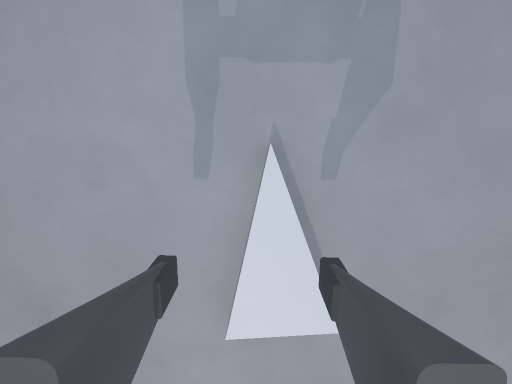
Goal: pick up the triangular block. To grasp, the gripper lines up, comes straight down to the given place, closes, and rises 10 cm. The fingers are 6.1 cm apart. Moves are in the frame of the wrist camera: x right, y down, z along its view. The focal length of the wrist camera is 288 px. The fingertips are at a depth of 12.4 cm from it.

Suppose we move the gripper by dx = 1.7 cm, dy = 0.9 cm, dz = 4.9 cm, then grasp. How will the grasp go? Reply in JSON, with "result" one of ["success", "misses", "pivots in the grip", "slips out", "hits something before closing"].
{"result": "success"}

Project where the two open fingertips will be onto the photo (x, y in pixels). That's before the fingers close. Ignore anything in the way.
(227, 262) and (328, 264)

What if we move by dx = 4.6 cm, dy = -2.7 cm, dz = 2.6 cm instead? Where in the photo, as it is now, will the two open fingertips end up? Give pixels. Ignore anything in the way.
(279, 205) and (397, 206)

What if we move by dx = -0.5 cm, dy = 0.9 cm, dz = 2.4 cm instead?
(180, 276) and (298, 277)

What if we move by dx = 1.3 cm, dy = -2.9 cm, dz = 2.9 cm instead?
(217, 201) and (332, 202)

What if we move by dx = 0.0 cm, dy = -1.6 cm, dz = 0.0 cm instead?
(177, 232) and (319, 234)

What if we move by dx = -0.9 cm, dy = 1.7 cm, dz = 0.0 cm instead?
(156, 311) and (297, 313)
